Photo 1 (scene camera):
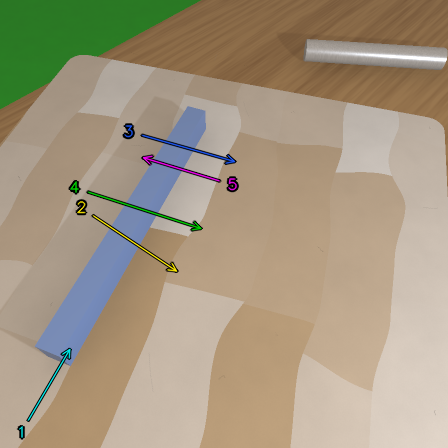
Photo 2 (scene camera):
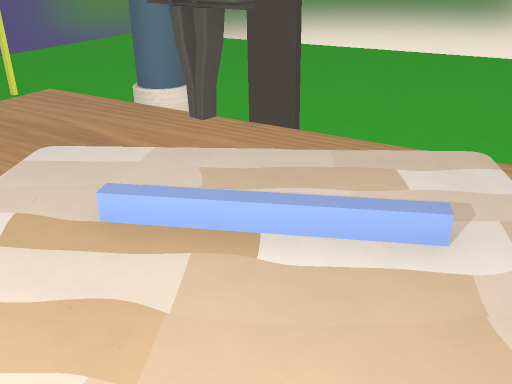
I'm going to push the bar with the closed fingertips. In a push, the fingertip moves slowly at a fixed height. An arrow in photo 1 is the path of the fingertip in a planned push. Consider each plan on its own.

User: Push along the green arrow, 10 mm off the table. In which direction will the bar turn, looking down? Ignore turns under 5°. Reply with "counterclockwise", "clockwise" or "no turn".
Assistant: clockwise

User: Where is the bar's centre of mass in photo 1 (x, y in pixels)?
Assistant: (139, 213)

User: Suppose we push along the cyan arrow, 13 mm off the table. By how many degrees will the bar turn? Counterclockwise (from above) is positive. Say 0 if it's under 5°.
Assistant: 0
